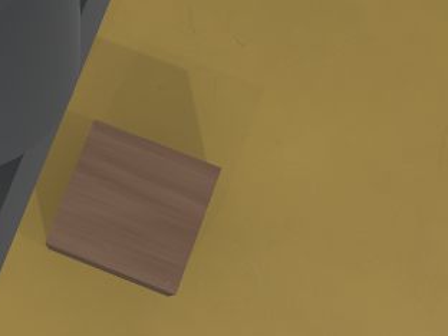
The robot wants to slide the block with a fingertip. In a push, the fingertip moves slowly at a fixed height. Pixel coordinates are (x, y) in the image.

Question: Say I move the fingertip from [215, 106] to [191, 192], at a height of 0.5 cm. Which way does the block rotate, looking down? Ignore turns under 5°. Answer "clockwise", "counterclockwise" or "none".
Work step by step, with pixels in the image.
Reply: In the image, it goes mostly down.
The center of mass is at [132, 210].
The push's line passes right of the center of mass.
Pushing down, right of the center of mass, turns it clockwise.
Answer: clockwise
